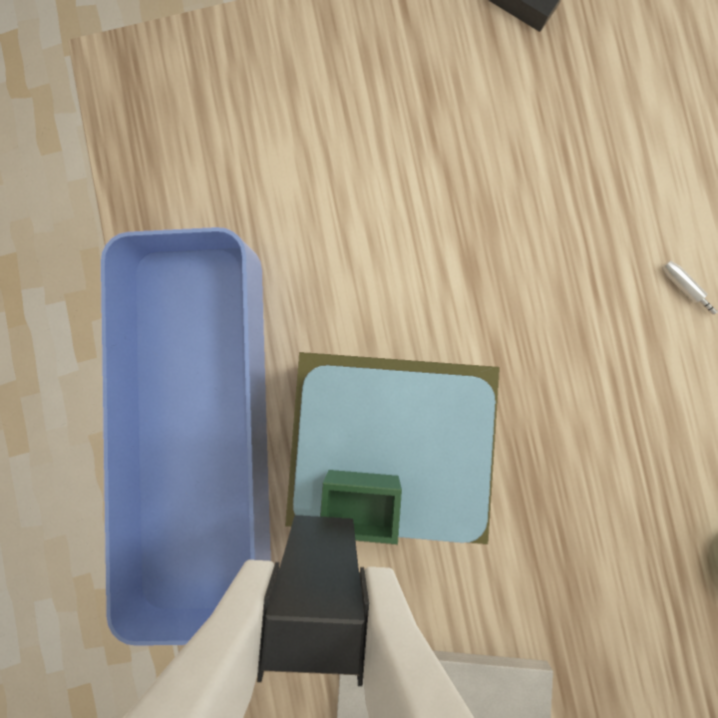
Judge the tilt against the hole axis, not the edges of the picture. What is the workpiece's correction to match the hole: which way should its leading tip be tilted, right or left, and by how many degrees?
Right, 5 degrees

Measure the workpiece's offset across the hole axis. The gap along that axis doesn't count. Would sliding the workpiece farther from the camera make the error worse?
Yes

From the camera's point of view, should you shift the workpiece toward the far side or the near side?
The near side

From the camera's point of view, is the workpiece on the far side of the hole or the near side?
The far side

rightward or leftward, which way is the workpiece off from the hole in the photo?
leftward

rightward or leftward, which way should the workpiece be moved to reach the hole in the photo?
rightward
